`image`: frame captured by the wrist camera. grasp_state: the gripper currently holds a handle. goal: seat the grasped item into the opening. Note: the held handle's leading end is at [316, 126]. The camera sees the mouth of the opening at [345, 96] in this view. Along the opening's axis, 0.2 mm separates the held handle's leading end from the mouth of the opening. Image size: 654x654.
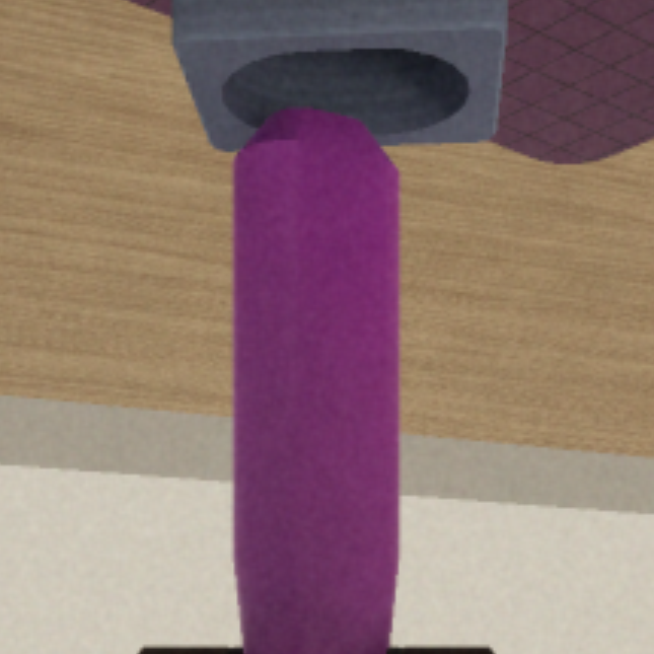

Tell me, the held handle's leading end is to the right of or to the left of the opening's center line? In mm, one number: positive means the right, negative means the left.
-2.5
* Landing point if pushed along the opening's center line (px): [316, 124]
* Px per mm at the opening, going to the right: 11.5
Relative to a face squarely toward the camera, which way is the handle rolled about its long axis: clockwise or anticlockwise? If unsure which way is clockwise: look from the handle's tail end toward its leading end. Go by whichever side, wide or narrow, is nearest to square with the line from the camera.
Clockwise
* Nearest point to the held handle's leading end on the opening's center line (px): [345, 97]
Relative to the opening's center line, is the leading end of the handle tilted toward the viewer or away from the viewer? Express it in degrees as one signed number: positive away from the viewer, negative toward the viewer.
0
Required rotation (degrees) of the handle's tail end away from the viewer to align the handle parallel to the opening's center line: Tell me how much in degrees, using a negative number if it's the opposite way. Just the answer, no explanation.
0
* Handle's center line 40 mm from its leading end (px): [316, 565]
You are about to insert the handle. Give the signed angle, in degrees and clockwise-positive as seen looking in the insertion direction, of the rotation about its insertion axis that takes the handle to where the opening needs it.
-32°
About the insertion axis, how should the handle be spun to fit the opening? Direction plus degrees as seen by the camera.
CCW 32°
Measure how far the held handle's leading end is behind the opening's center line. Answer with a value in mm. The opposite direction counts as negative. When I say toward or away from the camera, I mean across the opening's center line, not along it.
5.6
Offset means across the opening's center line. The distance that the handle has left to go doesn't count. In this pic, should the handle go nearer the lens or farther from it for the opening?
Nearer
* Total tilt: 0°
